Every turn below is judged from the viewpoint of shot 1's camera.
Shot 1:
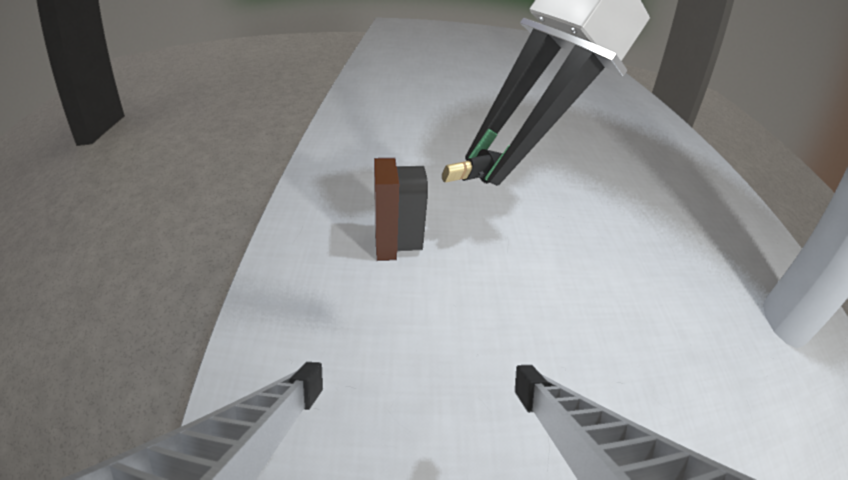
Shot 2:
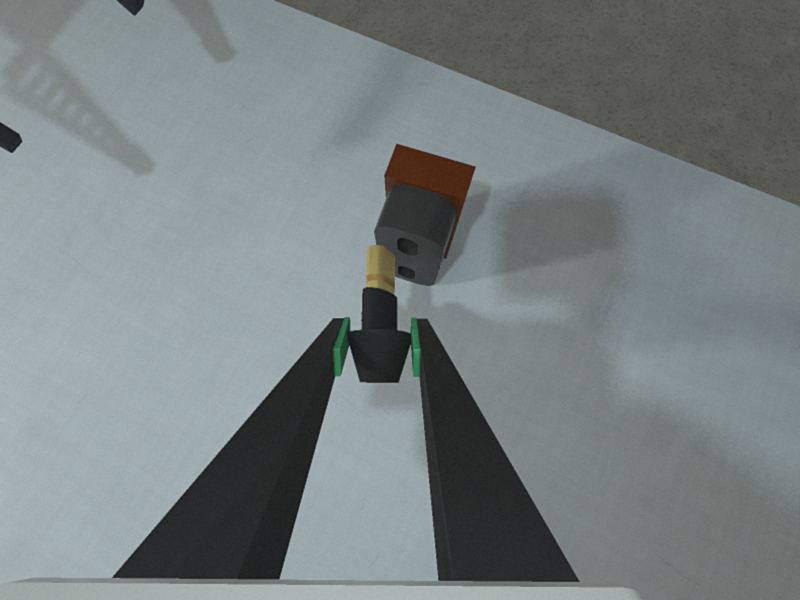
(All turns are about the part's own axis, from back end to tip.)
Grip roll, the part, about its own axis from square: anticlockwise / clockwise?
clockwise
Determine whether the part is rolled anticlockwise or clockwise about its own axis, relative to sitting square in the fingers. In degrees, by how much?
clockwise, 22°
